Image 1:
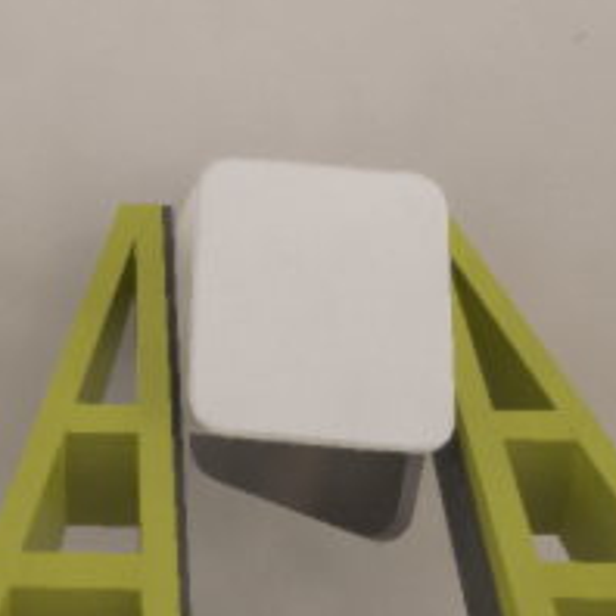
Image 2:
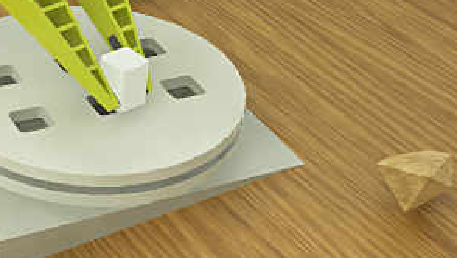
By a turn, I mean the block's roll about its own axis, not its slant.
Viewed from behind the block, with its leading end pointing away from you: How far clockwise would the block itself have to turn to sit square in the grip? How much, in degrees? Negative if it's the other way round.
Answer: -4
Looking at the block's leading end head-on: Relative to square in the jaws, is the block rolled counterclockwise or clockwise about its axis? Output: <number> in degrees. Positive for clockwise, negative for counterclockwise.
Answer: -4
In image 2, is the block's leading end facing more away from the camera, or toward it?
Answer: Away
